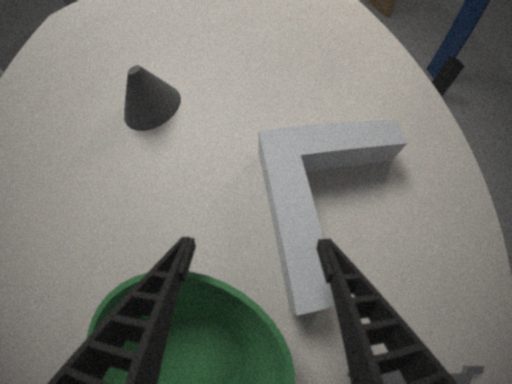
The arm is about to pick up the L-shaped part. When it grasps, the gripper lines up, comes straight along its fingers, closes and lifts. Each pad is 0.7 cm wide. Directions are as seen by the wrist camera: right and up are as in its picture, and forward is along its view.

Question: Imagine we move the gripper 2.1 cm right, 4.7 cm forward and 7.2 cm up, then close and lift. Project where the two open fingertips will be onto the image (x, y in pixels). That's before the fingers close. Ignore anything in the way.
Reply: (242, 124) and (327, 127)

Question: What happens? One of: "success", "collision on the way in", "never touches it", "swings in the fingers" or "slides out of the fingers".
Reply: never touches it

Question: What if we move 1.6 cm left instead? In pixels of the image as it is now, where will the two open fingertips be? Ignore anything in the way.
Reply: (166, 240) and (286, 244)

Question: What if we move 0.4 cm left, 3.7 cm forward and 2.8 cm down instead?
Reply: (205, 271) and (296, 273)

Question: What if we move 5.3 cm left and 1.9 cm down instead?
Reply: (111, 269) and (212, 280)

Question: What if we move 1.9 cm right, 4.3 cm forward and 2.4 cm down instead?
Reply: (239, 263) and (326, 262)

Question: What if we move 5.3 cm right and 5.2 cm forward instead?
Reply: (287, 227) and (365, 226)

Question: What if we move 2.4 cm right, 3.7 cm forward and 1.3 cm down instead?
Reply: (245, 250) and (336, 249)

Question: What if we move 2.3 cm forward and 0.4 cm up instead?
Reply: (204, 227) and (307, 228)

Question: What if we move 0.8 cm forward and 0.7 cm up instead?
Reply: (198, 225) and (313, 227)
